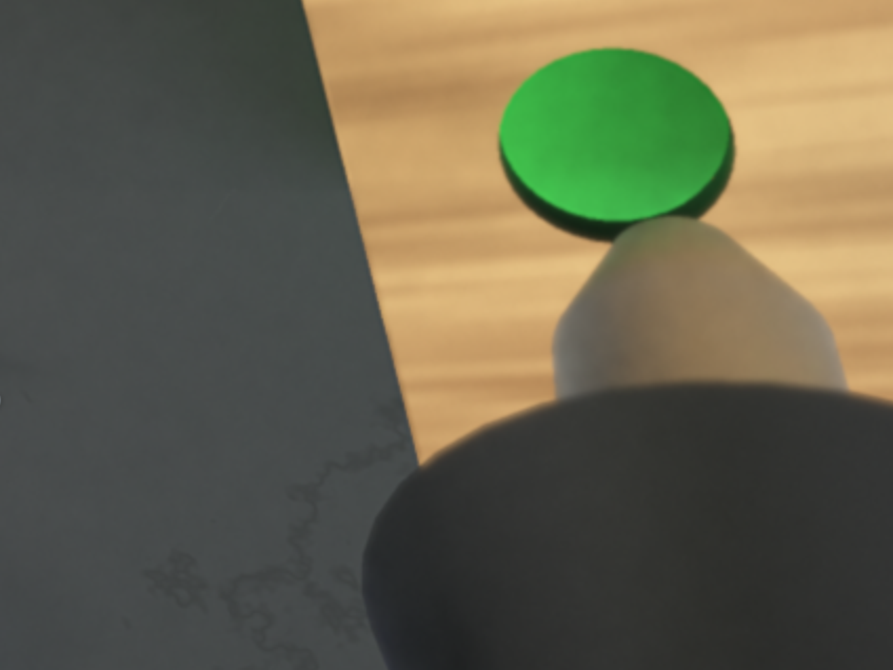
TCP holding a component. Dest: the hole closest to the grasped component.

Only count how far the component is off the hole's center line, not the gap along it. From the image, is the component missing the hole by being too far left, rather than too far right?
No
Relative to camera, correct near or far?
Near
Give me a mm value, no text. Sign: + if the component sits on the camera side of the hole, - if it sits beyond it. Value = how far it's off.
-2
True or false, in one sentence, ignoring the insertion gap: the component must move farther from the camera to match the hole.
False, it must not move farther from the camera.
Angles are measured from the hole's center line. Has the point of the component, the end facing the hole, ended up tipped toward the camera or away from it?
Toward the camera
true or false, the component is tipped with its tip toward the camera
true
